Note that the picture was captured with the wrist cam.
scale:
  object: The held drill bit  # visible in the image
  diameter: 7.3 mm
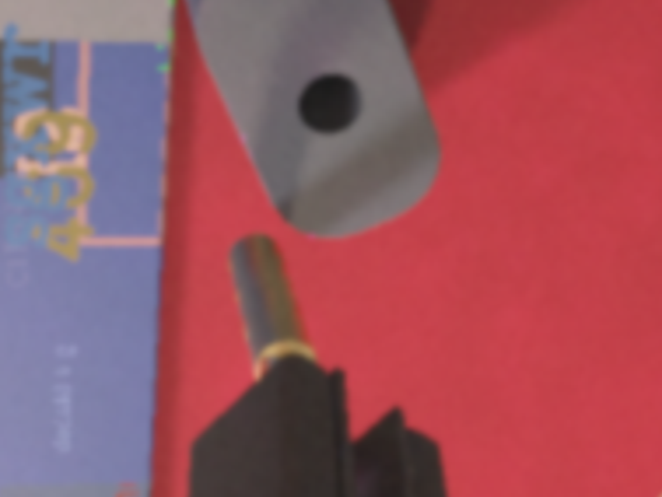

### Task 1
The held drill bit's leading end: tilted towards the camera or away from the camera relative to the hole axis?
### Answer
away
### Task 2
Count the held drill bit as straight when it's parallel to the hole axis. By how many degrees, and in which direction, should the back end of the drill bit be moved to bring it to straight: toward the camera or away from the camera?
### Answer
3°, away from the camera
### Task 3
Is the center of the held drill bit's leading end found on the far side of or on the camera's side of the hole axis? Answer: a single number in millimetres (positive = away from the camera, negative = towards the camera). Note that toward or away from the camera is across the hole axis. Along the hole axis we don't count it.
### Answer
17
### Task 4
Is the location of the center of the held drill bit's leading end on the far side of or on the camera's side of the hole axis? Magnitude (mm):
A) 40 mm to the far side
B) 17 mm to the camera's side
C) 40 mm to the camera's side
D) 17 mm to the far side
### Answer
D
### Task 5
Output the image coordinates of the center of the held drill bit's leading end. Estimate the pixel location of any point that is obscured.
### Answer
(254, 255)
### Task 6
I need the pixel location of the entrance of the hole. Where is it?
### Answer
(330, 104)
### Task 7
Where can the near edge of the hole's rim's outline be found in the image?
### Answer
(320, 74)
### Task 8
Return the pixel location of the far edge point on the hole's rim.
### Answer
(339, 132)
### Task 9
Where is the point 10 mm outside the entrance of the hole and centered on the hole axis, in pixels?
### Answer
(345, 136)
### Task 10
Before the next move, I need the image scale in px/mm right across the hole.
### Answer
7.9
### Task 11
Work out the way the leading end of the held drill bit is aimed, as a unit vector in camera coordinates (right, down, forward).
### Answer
[-0.13, -0.45, 0.89]
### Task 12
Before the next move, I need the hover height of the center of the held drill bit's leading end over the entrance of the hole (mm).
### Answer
1 mm
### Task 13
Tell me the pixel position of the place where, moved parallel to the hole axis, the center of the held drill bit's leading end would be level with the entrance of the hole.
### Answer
(253, 251)
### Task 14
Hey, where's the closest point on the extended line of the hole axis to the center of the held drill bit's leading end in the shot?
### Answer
(331, 106)
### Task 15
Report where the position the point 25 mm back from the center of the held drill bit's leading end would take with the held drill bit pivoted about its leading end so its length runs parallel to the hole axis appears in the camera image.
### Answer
(283, 359)
